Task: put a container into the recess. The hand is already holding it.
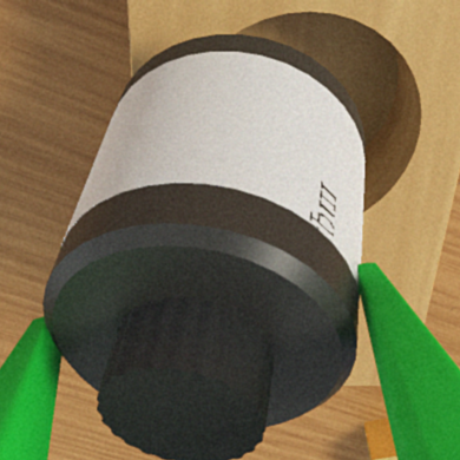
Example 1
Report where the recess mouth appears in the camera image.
[299, 132]
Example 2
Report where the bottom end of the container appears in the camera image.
[238, 141]
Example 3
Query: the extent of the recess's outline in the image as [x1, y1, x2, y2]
[179, 12, 421, 232]
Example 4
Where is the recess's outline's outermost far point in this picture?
[314, 231]
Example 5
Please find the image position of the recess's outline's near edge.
[281, 14]
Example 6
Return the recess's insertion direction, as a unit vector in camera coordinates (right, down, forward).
[-0.02, -0.61, 0.80]
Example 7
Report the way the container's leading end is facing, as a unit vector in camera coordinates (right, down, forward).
[0.16, -0.73, 0.67]
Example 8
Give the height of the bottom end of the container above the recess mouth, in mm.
14
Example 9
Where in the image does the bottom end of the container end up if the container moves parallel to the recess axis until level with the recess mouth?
[235, 109]
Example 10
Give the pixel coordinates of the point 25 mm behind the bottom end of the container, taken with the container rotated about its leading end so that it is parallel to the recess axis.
[246, 212]
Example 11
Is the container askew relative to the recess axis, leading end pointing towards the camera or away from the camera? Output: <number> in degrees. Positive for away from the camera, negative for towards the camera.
-8
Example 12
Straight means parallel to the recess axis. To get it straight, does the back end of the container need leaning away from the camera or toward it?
Toward the camera
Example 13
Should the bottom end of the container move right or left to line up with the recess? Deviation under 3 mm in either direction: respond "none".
right
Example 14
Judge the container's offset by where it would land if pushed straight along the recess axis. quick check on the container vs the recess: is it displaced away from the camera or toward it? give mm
toward the camera, 8 mm
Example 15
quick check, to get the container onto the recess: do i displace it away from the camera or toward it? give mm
away from the camera, 8 mm
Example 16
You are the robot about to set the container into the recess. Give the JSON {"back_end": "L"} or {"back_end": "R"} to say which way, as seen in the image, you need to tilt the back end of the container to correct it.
{"back_end": "R"}
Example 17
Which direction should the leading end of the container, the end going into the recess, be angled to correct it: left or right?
left
